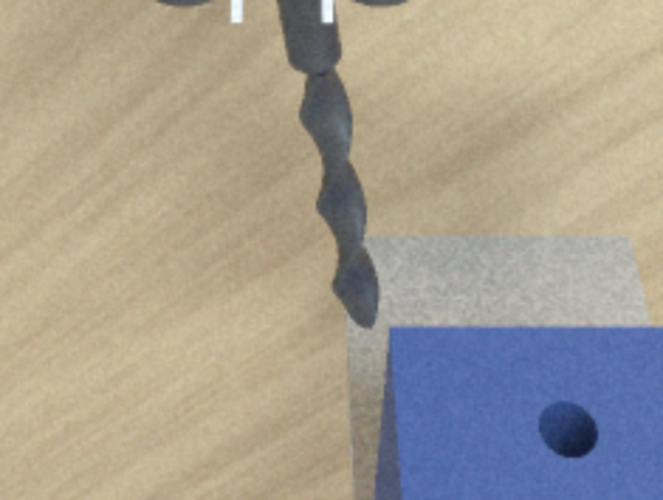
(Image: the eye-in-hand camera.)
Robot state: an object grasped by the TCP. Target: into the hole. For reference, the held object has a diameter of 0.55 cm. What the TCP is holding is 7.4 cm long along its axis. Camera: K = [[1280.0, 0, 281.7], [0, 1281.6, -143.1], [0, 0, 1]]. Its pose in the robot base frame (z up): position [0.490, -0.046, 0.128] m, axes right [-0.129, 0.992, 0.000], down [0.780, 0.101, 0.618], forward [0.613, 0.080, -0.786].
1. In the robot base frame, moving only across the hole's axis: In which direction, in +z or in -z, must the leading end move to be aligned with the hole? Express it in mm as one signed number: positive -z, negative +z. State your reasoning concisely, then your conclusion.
Move right ≈ 25.1 mm, along [-0.12, 0.96, 0.25]
Move away from the camera ≈ -7.2 mm, along [-0.03, 0.25, -0.97]
z: 25.1 × 0.25 + -7.2 × -0.97 = 13.3 mm
=> -13.3
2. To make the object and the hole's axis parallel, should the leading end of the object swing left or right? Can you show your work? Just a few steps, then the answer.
Leading end at (359, 312)
30 mm back along its center line: (328, 132)
If it were straight, that would be at (370, 146)
The difference has a component of 44.6 px left
At about 9.62 px/mm, that's 44.6 / 9.62 = 4.6 mm
Its back end leans asin(4.6 / 30) = 9° that way, so its leading end points right
=> Left
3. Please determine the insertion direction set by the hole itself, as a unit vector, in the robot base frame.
[0.99, 0.13, 0.00]
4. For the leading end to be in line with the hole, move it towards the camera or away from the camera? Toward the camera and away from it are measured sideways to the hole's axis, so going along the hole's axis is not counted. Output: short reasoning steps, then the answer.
Leading end at (359, 312), hole at (568, 429)
Gap along the axis ≈ 1.8 mm
Pushed straight in, it lands at (358, 320)
Its miss has a component of 58.1 px away from the camera
Scale that way ≈ 8.02 px/mm
Offset = 58.1 / 8.02 = 7.2 mm
=> Towards
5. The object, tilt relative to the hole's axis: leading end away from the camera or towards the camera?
Towards
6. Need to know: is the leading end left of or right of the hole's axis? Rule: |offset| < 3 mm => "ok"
Left
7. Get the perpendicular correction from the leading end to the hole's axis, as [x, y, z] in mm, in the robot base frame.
[-2.9, 22.3, 13.3]
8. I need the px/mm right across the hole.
9.4
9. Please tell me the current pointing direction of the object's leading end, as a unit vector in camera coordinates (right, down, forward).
[0.14, 0.82, 0.55]
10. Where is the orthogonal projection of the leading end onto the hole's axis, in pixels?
(570, 421)
